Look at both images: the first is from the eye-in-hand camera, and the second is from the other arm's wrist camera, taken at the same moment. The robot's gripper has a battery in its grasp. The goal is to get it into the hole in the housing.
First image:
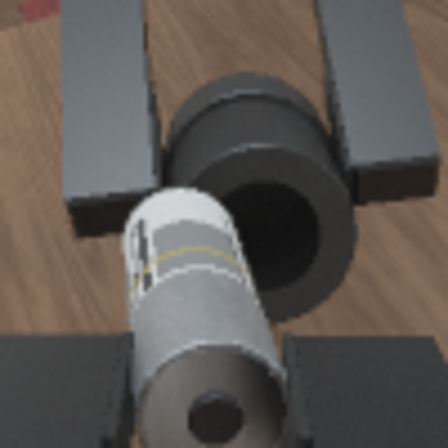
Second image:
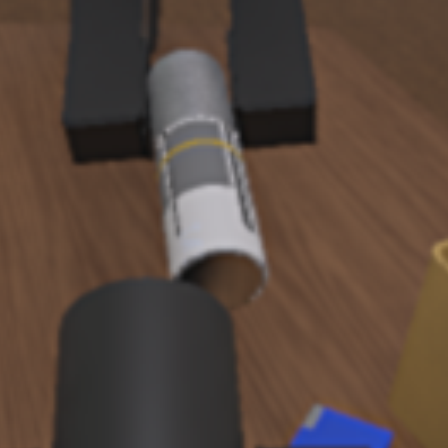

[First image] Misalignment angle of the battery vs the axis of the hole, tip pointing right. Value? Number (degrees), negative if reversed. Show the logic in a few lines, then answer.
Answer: Tip at [179, 241]
50 mm back along its center line: [215, 415]
If it were straight, that would be at [175, 406]
The difference has a component of 38.9 px right
At about 11.21 px/mm, that's 38.9 / 11.21 = 3.5 mm
Its rear end leans asin(3.5 / 50) = 4° that way, so its tip points left
=> -4

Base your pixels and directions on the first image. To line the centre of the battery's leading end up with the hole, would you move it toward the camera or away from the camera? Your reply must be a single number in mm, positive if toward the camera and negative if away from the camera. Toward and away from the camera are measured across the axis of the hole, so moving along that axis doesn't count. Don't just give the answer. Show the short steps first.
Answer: The first image: tip at [179, 241], hole at [263, 236]
The second image: tip at [220, 282], hole at [146, 333]
Let g be the gap along the axis, d the offset away from the first image's camera, and s the offset to the right in the first image
s ≈ -11.1 mm
In the first image it looks -1.5 mm out along the axis: 0.3 g + 0.95 d + 0.11 s = -1.5
In the second image it looks 7.4 mm out along the axis: 0.79 g - 0.62 d - 0.02 s = 7.4
Solving: g = 7.1 mm, d = -2.5 mm
=> -2.5

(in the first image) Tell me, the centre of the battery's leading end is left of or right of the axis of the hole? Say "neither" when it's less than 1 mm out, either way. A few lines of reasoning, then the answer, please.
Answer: Tip at [179, 241], hole at [263, 236]
Gap along the axis ≈ 7.1 mm
Pushed straight in, it lands at [179, 226]
Its miss has a component of 82.6 px left
Scale that way ≈ 7.43 px/mm
Offset = 82.6 / 7.43 = 11.1 mm
=> Left

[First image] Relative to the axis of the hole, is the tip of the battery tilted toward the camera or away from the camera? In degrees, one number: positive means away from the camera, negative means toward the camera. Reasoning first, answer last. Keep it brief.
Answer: Tip at [179, 241]
50 mm back along its center line: [215, 415]
If it were straight, that would be at [175, 406]
The difference has a component of 13.3 px away from the camera
At about 10.32 px/mm, that's 13.3 / 10.32 = 1.3 mm
Its rear end leans asin(1.3 / 50) = 1° that way, so its tip points toward the camera
=> -1
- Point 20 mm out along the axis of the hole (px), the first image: [273, 285]
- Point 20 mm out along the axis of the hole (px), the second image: [145, 235]
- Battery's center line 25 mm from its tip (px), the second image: [201, 173]
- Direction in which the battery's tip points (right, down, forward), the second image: [0.11, 0.78, -0.62]
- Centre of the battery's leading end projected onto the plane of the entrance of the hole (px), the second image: [223, 319]

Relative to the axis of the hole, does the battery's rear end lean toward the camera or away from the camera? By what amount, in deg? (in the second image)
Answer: 1° away

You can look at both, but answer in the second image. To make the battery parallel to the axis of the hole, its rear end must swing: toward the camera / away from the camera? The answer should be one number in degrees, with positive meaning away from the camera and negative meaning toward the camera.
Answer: -1
